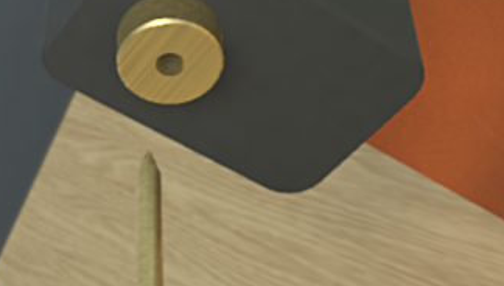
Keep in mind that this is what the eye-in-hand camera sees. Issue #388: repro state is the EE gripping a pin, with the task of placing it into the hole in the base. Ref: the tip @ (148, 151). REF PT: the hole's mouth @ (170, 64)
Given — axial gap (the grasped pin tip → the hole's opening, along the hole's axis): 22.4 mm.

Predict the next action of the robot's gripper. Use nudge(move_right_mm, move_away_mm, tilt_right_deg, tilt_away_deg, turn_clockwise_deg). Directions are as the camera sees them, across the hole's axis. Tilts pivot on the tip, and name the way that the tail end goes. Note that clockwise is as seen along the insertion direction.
nudge(3.4, 2.5, 0, 2, 0)
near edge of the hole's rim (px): (170, 52)
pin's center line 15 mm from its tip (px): (149, 223)
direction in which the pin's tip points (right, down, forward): [-0.01, -0.75, 0.66]
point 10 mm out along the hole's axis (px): (170, 107)
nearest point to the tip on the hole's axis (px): (171, 163)
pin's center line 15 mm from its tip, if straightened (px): (148, 226)
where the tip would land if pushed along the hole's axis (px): (148, 51)
